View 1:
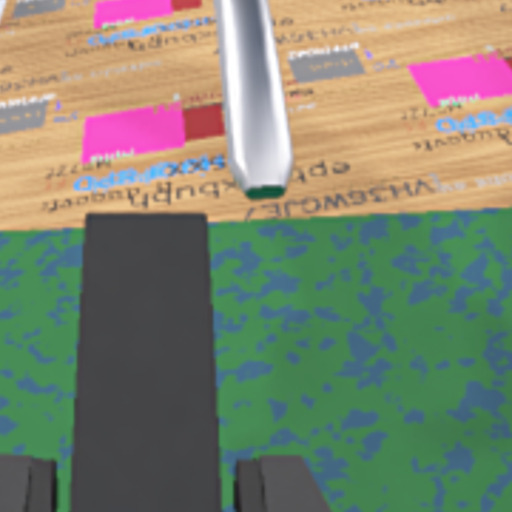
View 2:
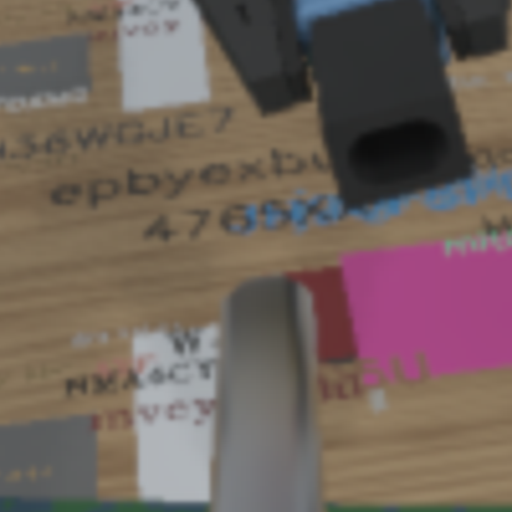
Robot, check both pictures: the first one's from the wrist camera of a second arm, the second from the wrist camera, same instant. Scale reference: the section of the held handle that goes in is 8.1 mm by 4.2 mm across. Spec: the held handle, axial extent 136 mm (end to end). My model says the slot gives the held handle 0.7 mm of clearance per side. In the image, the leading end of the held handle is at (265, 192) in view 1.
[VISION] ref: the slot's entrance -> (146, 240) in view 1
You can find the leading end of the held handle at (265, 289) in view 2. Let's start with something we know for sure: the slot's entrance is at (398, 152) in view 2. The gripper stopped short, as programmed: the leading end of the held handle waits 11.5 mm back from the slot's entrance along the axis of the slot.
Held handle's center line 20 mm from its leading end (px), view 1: (251, 81)
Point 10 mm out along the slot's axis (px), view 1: (146, 173)
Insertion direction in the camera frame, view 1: [0.00, 0.73, -0.68]
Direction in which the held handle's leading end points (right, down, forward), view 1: [0.00, 0.74, -0.67]
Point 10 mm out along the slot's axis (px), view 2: (406, 192)
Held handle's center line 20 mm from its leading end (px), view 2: (266, 393)
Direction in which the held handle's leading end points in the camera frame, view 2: [0.00, -0.46, 0.89]
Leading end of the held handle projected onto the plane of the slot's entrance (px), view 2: (265, 237)
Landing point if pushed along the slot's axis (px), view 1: (273, 268)
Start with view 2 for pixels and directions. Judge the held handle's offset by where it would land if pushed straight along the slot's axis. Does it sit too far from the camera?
Yes.
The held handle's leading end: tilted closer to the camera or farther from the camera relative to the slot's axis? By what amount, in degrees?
1° farther
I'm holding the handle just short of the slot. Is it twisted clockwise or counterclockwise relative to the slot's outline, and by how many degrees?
Clockwise, 5 degrees.
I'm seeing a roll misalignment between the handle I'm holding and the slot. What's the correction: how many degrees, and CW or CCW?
5° CCW
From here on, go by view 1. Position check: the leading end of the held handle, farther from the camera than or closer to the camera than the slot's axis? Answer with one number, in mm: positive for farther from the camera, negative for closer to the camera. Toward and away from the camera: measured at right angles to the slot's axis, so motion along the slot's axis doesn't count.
5.9
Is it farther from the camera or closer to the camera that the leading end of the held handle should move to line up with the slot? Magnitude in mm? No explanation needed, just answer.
5.9 mm closer
